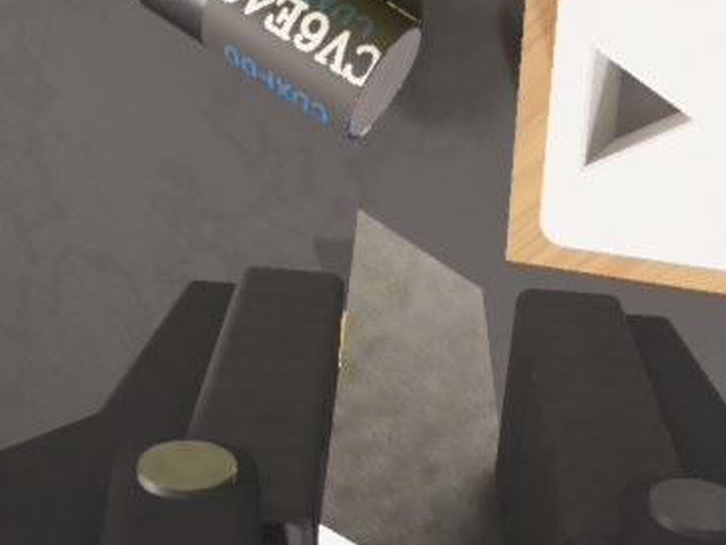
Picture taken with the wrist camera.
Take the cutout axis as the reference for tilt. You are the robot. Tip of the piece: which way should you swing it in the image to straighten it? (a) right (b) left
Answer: a
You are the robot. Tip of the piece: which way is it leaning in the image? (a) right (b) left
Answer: b
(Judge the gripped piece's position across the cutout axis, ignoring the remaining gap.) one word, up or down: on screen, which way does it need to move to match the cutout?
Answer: up
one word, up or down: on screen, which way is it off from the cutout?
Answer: down
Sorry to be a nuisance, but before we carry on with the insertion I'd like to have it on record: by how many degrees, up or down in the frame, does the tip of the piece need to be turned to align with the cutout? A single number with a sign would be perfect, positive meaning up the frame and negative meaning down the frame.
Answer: -4°
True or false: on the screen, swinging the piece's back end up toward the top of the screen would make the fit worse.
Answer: False
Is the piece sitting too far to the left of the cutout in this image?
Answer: Yes
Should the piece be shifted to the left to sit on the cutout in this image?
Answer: No
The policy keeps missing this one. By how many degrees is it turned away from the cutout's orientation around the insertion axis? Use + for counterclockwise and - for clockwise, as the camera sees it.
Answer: -3°
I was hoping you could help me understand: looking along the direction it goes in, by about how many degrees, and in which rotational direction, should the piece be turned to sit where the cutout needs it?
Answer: 3° counterclockwise
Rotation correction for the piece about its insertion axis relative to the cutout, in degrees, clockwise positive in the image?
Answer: -3
